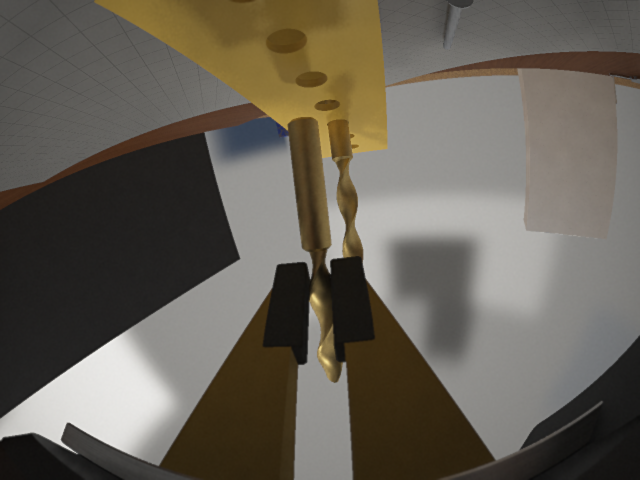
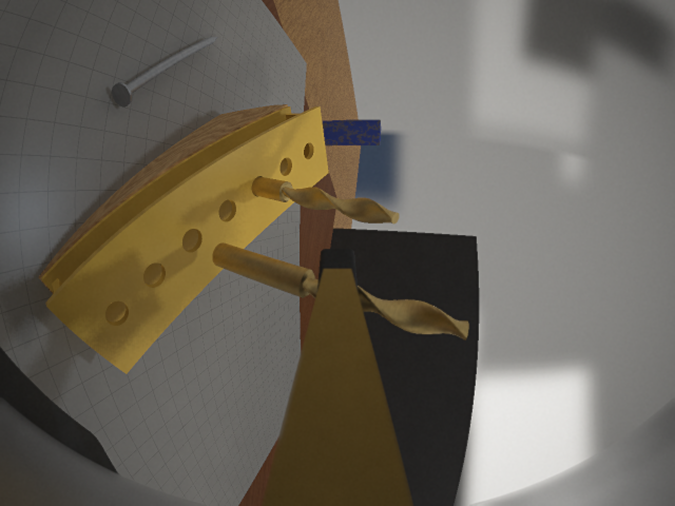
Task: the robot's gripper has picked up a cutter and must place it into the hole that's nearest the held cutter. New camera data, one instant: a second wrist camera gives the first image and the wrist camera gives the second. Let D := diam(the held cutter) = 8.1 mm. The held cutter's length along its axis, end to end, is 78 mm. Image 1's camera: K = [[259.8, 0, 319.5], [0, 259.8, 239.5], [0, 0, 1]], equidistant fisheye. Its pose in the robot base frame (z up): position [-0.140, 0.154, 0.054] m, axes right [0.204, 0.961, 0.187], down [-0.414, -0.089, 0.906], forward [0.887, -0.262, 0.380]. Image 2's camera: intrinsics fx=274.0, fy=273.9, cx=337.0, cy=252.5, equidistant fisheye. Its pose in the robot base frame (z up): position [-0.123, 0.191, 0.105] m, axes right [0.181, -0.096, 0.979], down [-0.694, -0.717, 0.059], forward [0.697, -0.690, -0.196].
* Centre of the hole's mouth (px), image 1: (311, 79)
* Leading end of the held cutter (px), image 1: (302, 120)
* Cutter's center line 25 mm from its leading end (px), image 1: (312, 212)
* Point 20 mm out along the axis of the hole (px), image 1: (319, 147)
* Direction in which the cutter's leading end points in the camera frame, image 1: [-0.11, -0.98, -0.16]
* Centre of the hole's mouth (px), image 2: (192, 240)
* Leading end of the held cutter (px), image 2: (219, 253)
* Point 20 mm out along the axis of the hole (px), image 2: (227, 257)
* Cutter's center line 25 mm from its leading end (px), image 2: (279, 274)
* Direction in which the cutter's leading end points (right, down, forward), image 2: [-0.91, -0.24, 0.34]
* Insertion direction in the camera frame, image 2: [-0.86, -0.29, 0.42]
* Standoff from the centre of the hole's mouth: 0.0106 m
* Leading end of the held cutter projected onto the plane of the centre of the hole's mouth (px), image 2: (202, 245)
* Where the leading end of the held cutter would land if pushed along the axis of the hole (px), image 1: (298, 87)
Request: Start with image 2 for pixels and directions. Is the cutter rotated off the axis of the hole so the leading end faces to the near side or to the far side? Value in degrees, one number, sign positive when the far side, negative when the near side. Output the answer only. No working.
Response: -4
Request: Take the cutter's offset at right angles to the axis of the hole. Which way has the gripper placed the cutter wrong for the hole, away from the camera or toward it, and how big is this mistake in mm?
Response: Away from the camera, 5.0 mm.
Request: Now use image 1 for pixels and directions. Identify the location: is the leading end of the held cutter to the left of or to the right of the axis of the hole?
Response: Left
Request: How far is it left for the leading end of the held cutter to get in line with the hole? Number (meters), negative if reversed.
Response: -0.0036
